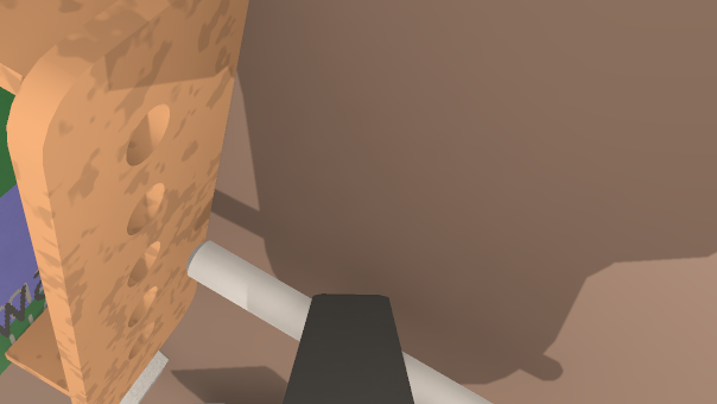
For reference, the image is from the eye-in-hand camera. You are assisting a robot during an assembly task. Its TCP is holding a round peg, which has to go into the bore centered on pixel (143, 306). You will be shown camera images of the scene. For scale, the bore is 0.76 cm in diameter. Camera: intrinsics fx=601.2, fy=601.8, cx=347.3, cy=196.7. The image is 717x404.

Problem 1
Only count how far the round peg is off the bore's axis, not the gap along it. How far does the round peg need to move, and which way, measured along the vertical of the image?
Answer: 11 mm toward the bottom
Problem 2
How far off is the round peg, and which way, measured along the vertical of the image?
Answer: 11 mm toward the top
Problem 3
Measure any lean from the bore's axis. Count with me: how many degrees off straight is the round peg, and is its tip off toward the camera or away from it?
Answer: 5 degrees, away from the camera.
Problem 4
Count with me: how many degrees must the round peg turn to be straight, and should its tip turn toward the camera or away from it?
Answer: 5 degrees, toward the camera.
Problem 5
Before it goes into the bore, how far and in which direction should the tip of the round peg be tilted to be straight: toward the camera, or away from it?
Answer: 5° toward the camera
